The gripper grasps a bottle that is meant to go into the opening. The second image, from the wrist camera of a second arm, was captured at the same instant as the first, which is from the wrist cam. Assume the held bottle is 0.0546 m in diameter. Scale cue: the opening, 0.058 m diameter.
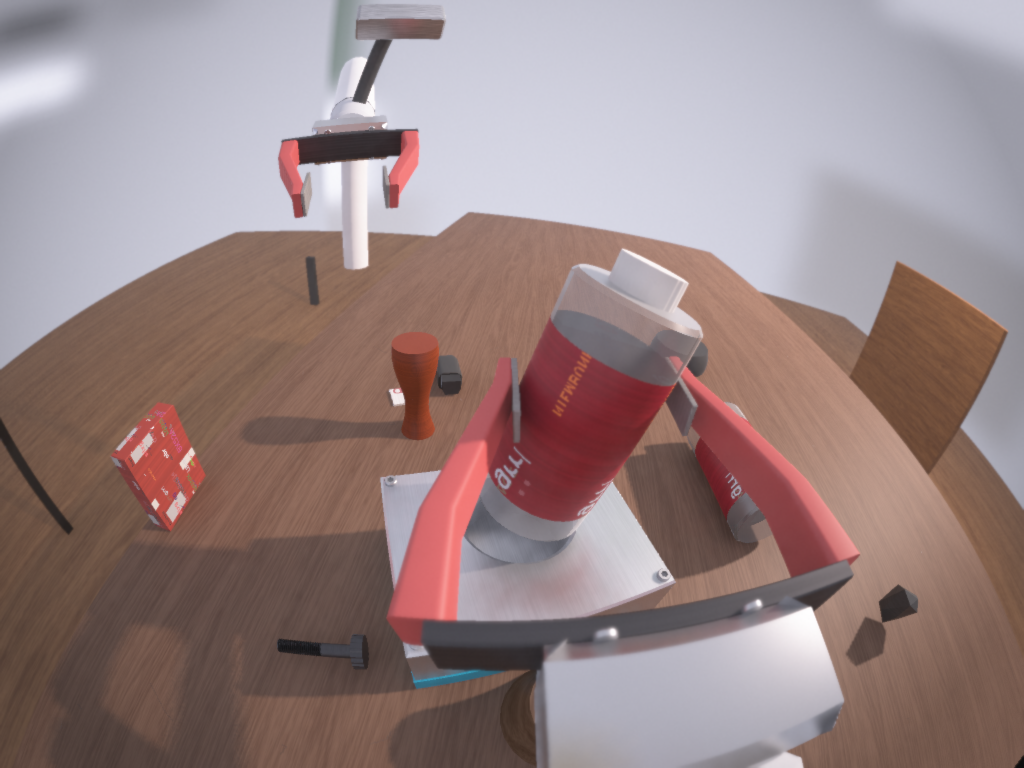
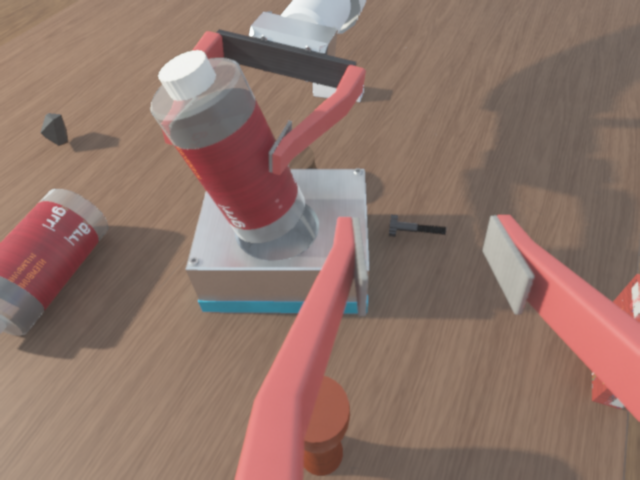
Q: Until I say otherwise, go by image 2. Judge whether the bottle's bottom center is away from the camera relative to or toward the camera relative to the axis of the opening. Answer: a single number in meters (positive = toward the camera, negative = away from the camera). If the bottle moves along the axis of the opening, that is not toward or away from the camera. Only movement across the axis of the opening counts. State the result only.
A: -0.0025

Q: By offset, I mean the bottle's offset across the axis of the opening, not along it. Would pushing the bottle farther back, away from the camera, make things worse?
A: Yes

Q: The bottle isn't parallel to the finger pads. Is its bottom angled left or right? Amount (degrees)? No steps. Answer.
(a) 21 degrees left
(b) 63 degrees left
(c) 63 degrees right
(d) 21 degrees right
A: d

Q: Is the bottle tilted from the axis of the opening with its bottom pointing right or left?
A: right

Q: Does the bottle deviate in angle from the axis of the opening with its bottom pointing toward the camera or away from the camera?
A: toward

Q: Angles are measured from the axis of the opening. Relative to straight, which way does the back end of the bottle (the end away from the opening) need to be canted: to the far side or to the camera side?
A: Camera side
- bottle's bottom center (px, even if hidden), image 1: (529, 498)
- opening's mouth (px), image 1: (517, 512)
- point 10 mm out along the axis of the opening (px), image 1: (520, 499)
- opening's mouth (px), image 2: (276, 227)
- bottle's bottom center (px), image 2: (269, 214)
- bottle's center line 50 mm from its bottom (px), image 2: (239, 163)
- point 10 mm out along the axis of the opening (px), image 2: (275, 218)
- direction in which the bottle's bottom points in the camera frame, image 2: [0.31, 0.61, 0.73]
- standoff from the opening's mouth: 0.0119 m
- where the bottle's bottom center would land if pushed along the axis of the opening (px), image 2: (271, 225)
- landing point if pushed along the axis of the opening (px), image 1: (526, 513)

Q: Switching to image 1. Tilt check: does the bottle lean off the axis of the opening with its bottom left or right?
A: left
